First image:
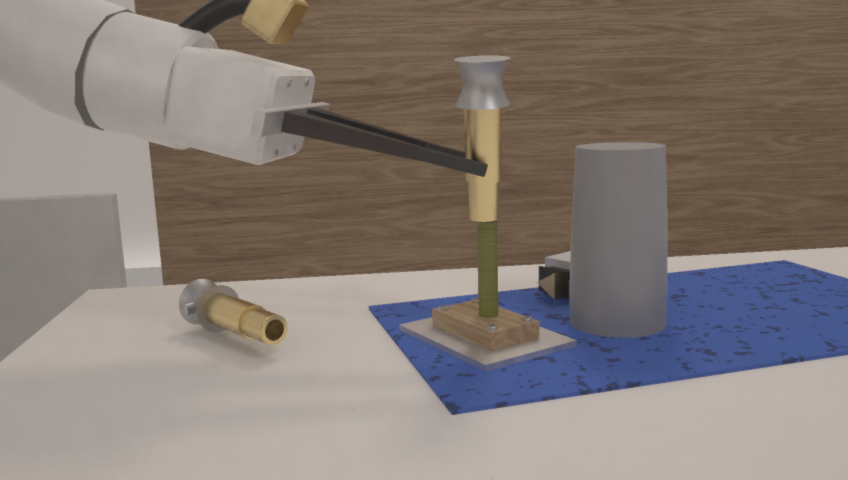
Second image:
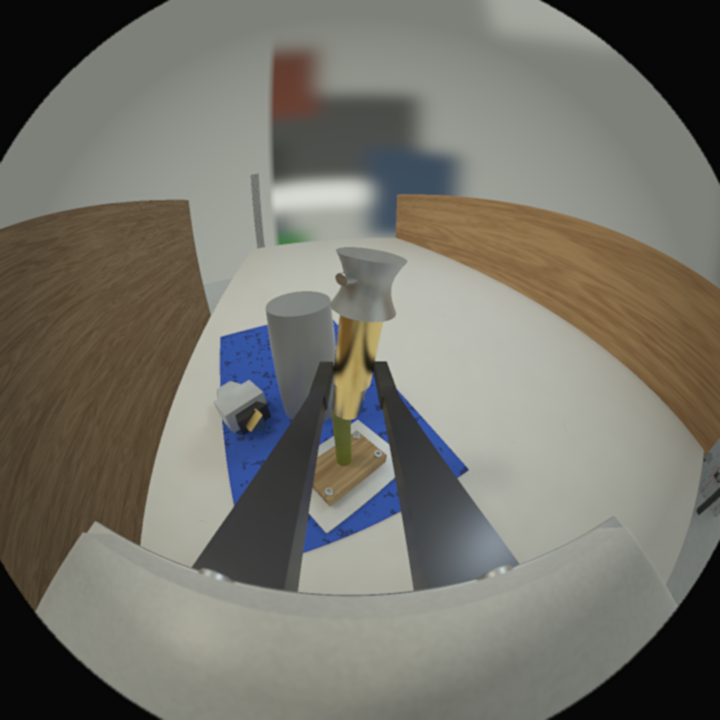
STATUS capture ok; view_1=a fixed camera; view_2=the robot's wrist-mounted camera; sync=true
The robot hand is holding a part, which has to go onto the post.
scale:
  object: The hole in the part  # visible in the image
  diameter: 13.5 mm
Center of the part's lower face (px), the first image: (484, 217)
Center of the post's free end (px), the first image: (486, 221)
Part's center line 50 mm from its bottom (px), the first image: (483, 137)
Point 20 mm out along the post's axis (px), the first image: (486, 189)
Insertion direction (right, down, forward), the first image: [0.03, 0.98, 0.20]
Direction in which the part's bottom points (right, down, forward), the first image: [0.04, 0.94, 0.33]
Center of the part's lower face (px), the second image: (346, 408)
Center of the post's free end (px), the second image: (341, 410)
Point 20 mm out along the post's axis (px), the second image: (339, 387)
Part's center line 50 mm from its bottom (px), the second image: (357, 341)
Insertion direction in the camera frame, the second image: [0.00, 0.81, 0.58]
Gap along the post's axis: 3.1 mm
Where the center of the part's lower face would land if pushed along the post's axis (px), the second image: (347, 411)
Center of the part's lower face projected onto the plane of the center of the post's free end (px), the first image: (484, 222)

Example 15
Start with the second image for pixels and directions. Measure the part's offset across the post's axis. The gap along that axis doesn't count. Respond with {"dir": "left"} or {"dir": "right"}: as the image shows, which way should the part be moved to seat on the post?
{"dir": "left"}

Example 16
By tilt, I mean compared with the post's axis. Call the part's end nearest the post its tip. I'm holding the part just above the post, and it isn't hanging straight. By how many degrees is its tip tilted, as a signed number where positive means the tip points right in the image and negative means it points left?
-8°

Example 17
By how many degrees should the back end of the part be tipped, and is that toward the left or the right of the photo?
8°, toward the left.

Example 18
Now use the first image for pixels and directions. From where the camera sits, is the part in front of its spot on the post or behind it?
in front
